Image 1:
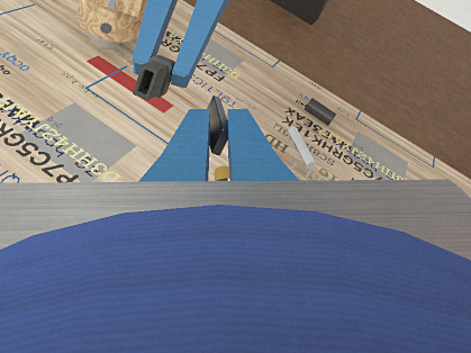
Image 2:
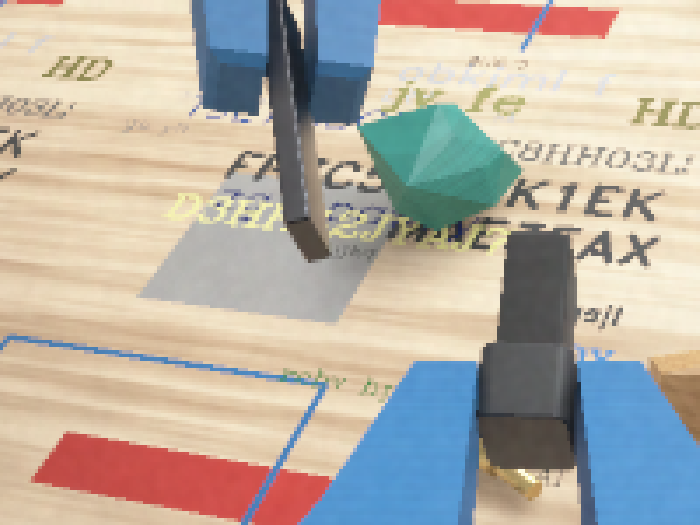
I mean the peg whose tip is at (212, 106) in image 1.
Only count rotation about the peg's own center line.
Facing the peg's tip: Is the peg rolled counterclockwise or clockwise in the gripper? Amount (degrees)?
Counterclockwise, 26 deg
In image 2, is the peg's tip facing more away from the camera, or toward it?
Toward
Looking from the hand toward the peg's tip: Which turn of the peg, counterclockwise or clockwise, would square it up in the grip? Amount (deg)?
Counterclockwise, 26 deg
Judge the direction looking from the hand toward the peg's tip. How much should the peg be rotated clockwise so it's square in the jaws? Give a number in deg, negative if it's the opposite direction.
-26
